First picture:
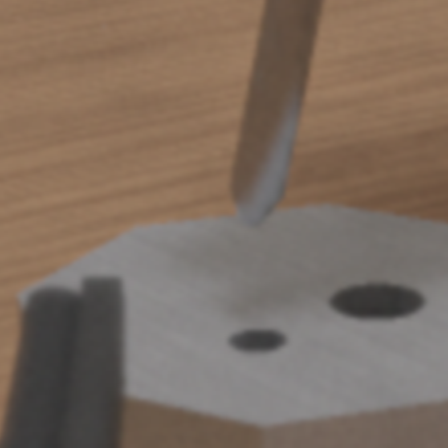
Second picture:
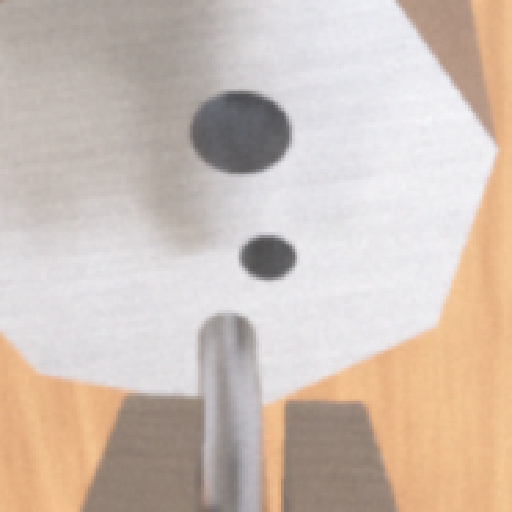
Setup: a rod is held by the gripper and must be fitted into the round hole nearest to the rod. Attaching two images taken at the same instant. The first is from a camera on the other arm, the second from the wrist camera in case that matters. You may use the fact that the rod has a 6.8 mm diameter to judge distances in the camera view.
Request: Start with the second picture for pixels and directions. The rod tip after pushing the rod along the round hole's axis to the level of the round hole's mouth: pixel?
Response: (230, 245)
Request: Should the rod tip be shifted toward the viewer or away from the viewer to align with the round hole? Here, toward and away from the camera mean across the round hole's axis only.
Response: away
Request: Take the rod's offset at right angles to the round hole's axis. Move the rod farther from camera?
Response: Yes
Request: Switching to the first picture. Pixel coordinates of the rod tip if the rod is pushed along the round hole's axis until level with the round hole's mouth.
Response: (253, 324)
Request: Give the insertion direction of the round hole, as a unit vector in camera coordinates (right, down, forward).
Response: [0.04, 0.95, 0.31]
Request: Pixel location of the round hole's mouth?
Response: (257, 340)
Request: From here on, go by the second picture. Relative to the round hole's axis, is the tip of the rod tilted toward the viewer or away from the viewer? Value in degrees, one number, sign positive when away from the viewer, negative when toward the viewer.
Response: 13
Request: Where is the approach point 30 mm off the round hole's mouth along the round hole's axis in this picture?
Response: (264, 444)
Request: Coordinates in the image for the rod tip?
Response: (226, 320)
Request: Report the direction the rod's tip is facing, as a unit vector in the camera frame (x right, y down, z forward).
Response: [-0.03, -0.25, 0.97]
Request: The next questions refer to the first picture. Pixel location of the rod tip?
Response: (249, 222)
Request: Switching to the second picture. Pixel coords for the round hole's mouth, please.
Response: (268, 257)
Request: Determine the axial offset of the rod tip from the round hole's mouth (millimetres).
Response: 13.1
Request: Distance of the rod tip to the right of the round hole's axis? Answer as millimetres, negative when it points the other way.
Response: -4.7
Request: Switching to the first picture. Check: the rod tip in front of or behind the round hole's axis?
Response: behind
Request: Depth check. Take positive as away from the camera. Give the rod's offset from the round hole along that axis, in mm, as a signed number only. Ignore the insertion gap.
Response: +4.9
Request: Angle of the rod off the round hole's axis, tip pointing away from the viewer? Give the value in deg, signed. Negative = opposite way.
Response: -3
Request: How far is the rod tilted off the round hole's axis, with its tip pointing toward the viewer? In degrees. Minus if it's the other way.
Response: 3
